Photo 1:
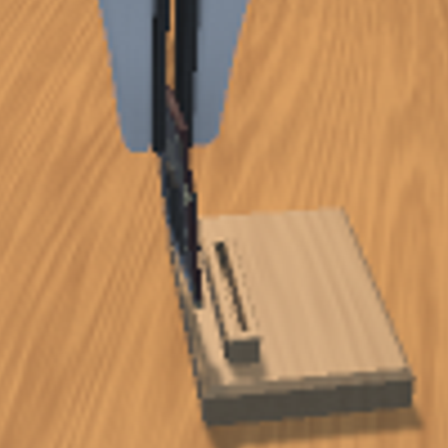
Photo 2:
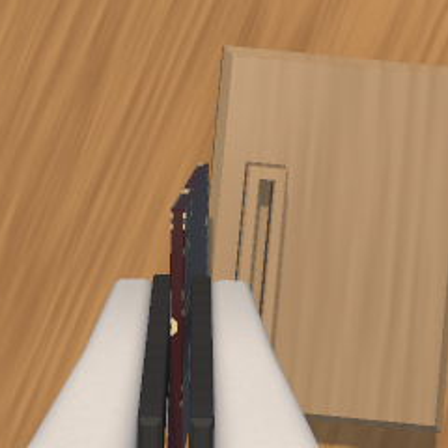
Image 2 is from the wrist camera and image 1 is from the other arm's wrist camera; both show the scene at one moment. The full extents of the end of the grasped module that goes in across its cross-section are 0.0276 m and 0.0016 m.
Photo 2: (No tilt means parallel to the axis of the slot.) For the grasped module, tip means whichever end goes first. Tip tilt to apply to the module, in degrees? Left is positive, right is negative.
+5°

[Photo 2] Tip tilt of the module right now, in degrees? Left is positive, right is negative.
-5°

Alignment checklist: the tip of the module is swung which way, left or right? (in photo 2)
right

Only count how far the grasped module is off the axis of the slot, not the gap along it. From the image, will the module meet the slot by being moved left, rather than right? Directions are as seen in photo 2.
No

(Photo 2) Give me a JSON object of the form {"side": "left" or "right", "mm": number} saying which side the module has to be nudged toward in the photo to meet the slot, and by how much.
{"side": "right", "mm": 8.3}

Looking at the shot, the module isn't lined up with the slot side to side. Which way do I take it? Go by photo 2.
Right

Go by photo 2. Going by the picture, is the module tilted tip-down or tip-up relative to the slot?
tip-up

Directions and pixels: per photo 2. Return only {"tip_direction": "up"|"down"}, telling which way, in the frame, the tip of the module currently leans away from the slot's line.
{"tip_direction": "up"}

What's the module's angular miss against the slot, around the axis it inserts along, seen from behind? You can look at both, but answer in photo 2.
5 degrees counterclockwise

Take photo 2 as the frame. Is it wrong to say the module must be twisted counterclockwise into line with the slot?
Yes

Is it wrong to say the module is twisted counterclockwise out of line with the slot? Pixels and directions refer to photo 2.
No

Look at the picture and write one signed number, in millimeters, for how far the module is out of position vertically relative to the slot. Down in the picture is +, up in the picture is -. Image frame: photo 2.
-3.3 mm
